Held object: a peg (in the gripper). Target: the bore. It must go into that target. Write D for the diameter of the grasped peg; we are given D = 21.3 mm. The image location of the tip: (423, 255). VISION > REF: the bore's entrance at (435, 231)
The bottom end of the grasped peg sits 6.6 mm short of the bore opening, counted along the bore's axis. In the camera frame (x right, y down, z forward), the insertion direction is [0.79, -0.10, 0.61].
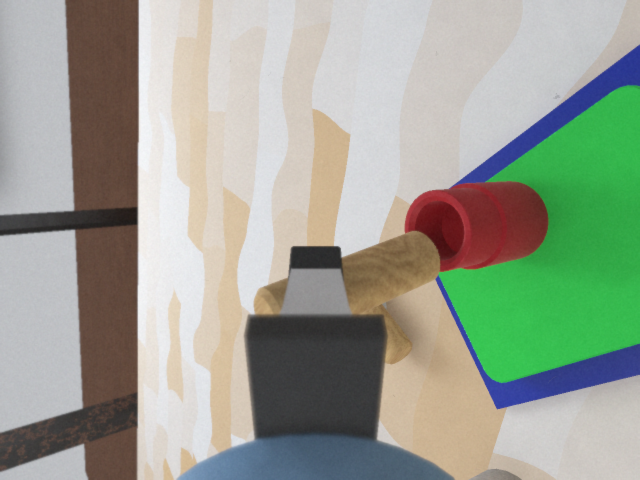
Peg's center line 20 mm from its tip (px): (385, 270)
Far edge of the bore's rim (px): (412, 235)
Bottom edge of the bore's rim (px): (440, 261)
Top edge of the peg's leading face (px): (417, 234)
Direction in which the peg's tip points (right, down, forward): [0.83, -0.28, 0.48]
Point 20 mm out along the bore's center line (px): (401, 236)
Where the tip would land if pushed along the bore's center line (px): (433, 253)
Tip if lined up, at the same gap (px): (424, 232)
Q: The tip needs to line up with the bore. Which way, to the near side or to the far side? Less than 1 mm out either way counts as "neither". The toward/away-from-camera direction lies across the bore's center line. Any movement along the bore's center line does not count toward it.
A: Near side
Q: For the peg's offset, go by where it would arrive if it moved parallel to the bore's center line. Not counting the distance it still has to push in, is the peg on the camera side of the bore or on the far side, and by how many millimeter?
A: On the far side, 2.7 mm.
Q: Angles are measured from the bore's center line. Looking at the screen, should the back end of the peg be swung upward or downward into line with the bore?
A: upward
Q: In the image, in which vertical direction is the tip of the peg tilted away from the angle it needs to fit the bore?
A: Up
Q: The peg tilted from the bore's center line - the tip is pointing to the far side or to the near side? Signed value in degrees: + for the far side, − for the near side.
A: -9
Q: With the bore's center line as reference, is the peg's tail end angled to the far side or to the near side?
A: Far side
